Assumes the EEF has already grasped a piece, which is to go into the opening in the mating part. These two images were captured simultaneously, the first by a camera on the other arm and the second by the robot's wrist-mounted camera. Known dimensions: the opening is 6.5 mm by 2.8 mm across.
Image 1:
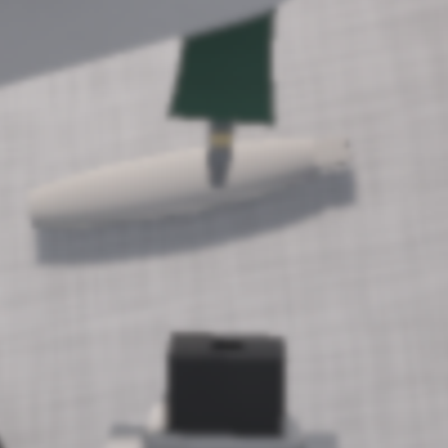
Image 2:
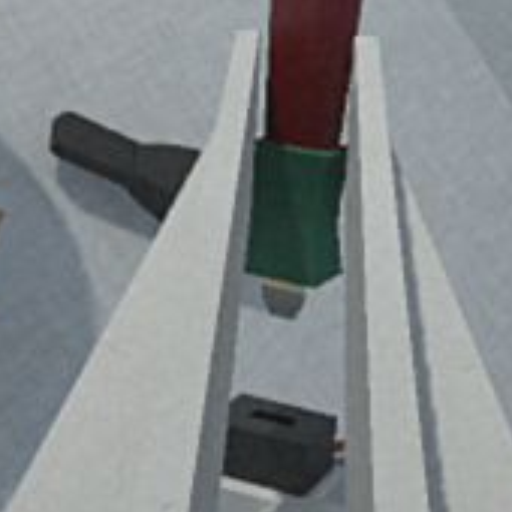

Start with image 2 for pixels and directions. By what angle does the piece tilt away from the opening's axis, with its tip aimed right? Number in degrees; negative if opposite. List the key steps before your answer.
Tip at (283, 316)
30 mm back along its center line: (307, 83)
If it were straight, that would be at (302, 84)
The difference has a component of 4.5 px right
At about 7.88 px/mm, that's 4.5 / 7.88 = 0.6 mm
Its rear end leans asin(0.6 / 30) = 1° that way, so its tip points left
Answer: -1
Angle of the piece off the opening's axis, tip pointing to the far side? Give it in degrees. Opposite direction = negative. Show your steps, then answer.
Tip at (283, 316)
30 mm back along its center line: (307, 83)
If it were straight, that would be at (302, 84)
The difference has a component of 1.6 px to the far side
At about 1.49 px/mm, that's 1.6 / 1.49 = 1.1 mm
Its rear end leans asin(1.1 / 30) = 2° that way, so its tip points to the near side
Answer: -2
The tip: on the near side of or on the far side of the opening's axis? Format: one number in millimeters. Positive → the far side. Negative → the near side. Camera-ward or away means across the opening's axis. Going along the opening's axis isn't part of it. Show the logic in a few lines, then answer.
Image 2: tip at (283, 316), opening at (273, 417)
Image 1: tip at (217, 186), opening at (227, 344)
Let g be the gap along the axis, d the offset away from image 2's camera, and s the offset to the right in image 2
s ≈ 0.2 mm
In image 2 it looks 12.2 mm out along the axis: 0.92 g + 0.39 d = 12.2
In image 1 it looks -1.4 mm across the axis (right is positive): 0.93 d + 0.37 s = -1.4
Solving: g = 13.9 mm, d = -1.6 mm
Answer: -1.6
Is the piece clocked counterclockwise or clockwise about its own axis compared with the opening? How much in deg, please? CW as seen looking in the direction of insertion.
1° clockwise
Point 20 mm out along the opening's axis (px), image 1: (236, 115)
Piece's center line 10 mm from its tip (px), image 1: (226, 71)
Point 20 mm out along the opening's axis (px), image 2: (285, 265)
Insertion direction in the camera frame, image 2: [-0.08, 1.00, 0.05]
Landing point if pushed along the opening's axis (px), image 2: (274, 423)
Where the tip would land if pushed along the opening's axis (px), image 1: (211, 345)
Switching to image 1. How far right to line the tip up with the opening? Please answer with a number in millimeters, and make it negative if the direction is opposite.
1.4
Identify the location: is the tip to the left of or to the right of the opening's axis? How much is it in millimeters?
1.4 mm left
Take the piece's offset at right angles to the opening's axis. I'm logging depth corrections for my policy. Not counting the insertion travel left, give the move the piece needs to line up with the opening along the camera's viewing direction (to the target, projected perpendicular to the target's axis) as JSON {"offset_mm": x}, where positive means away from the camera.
{"offset_mm": 0.8}
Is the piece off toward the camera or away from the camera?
toward the camera
